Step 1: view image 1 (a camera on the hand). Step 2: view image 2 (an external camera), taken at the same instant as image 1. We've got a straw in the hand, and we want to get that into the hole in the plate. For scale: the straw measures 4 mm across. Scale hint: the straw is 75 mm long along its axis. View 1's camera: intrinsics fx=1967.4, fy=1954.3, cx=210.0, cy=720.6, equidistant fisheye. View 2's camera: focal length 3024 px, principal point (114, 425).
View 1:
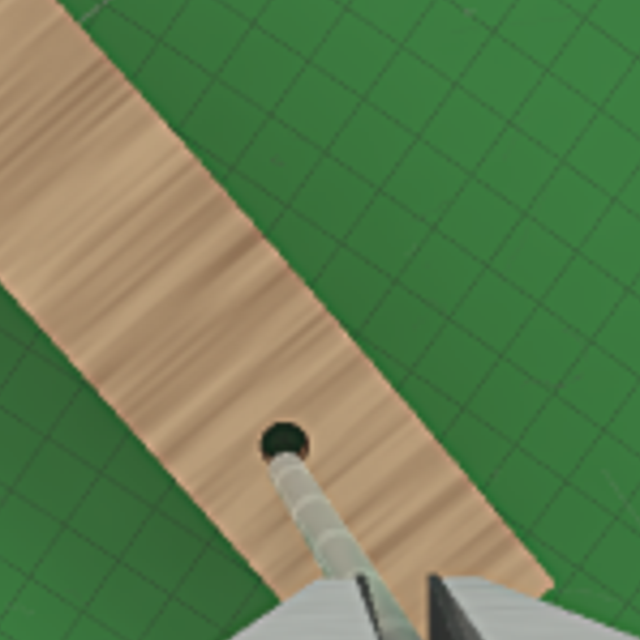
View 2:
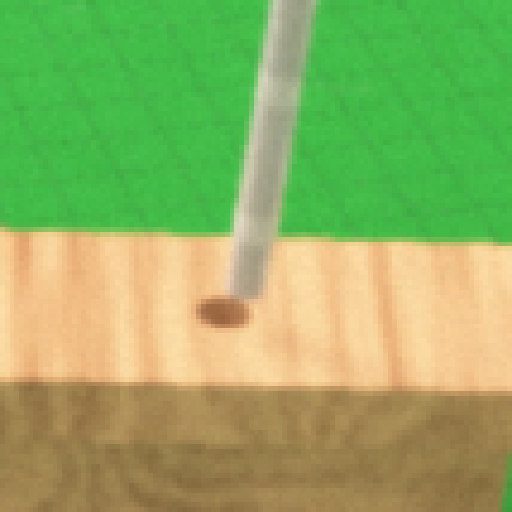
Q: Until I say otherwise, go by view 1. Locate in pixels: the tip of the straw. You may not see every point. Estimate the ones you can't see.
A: (286, 471)
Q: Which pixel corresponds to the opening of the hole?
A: (284, 445)
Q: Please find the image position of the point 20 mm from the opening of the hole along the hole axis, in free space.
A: (293, 477)
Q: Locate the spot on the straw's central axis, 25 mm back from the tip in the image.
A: (318, 522)
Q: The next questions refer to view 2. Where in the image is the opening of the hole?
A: (224, 312)
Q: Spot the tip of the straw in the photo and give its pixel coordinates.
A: (245, 289)
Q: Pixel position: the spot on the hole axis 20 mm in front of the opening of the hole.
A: (239, 136)
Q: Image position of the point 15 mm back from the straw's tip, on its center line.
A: (268, 154)
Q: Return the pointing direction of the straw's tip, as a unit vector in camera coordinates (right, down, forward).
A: [-0.12, 0.81, 0.57]
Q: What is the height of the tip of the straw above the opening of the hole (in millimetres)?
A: 3.8 mm
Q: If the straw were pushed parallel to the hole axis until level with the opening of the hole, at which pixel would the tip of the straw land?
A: (242, 321)
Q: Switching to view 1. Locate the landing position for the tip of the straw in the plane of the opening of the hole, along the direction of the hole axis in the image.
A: (284, 465)
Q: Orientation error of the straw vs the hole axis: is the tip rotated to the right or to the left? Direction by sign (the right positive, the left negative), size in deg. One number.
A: -4.4
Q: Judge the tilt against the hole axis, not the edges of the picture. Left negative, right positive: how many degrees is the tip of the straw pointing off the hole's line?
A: -4.4°
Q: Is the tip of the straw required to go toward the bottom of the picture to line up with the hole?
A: No
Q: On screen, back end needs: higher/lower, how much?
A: Higher, 1.5°
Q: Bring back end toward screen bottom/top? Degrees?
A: Toward screen top, 1.5°
